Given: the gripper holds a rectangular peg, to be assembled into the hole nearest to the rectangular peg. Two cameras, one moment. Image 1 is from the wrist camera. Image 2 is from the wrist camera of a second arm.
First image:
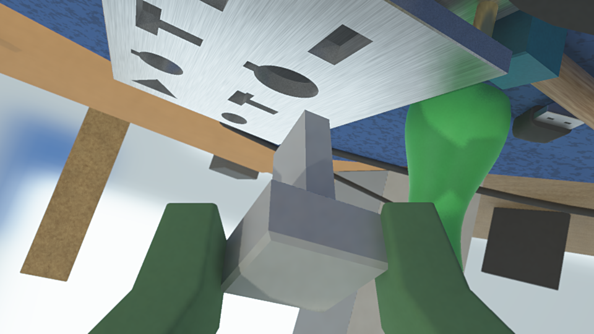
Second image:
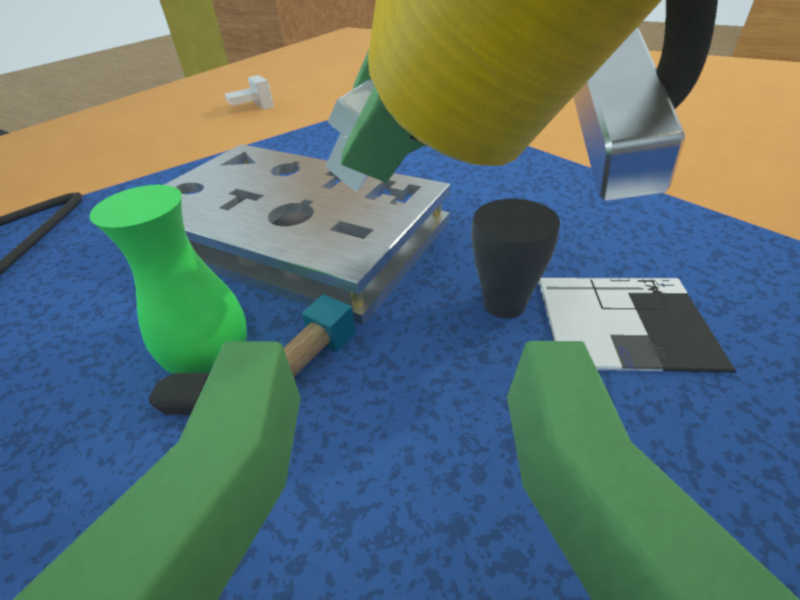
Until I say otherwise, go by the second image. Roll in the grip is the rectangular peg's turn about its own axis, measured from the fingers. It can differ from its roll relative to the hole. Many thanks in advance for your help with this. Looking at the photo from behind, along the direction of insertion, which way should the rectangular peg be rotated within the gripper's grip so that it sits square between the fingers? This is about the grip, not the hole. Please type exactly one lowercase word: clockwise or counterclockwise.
counterclockwise
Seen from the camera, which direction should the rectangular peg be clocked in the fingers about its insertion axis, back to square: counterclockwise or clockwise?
counterclockwise
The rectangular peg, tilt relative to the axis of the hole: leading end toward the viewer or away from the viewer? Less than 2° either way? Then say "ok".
away
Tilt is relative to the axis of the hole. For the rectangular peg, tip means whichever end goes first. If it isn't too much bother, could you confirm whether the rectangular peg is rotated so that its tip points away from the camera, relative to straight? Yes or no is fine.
Yes
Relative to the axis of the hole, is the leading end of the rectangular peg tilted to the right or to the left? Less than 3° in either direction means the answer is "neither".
left
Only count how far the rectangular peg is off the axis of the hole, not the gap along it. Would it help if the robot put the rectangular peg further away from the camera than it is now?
No
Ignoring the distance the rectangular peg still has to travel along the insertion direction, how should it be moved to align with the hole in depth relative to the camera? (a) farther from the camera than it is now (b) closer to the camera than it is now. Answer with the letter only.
b
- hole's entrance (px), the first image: (337, 46)
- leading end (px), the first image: (300, 136)
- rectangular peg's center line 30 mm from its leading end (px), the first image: (300, 239)
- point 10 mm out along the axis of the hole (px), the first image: (327, 80)
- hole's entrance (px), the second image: (351, 229)
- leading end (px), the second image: (344, 176)
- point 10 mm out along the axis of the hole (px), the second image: (348, 211)
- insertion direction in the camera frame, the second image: [0.05, 0.76, 0.65]
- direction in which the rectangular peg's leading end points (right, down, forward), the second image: [-0.45, 0.46, 0.77]
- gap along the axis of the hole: 26.4 mm
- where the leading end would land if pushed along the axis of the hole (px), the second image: (351, 226)
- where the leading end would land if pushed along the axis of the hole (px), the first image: (328, 45)
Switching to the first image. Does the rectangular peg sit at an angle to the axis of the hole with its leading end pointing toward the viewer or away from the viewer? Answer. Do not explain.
away
